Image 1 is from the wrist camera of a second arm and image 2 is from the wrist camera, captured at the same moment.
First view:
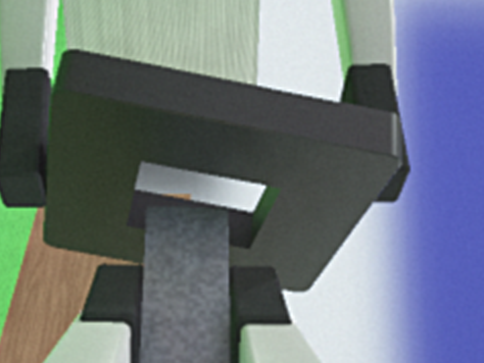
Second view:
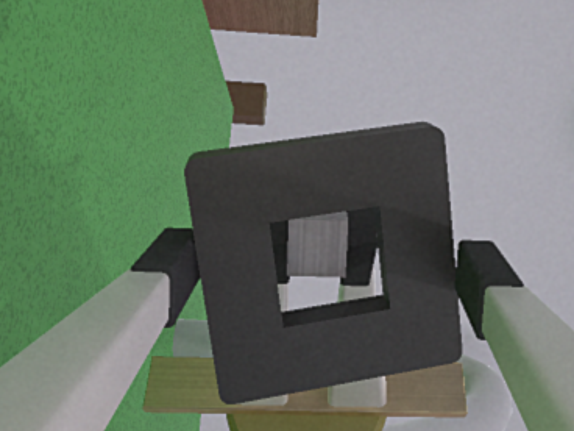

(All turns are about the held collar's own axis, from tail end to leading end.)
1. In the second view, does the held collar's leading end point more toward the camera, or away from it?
away
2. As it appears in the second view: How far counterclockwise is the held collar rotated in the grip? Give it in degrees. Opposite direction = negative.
9
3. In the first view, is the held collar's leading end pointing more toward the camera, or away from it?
toward
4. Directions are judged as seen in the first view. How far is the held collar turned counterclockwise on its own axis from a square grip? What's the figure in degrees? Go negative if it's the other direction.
-9
